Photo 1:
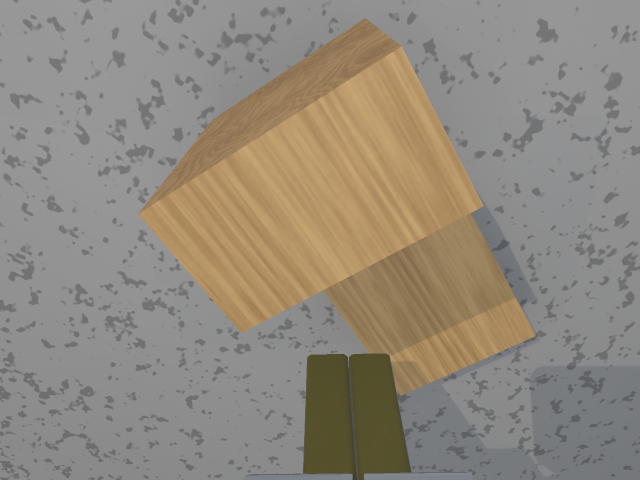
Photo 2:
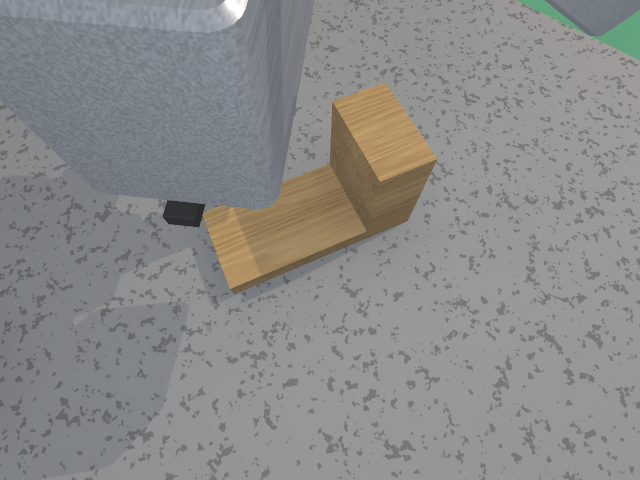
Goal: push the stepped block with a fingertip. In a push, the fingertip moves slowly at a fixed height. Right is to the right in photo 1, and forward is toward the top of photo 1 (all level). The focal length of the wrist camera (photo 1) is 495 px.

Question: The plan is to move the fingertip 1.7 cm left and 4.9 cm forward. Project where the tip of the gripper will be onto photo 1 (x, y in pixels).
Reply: [274, 199]

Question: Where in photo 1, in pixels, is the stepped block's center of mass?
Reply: [351, 199]

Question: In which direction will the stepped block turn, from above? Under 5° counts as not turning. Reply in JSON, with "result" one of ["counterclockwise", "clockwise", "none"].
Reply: {"result": "clockwise"}

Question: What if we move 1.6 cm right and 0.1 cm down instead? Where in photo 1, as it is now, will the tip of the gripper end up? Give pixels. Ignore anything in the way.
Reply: [408, 368]
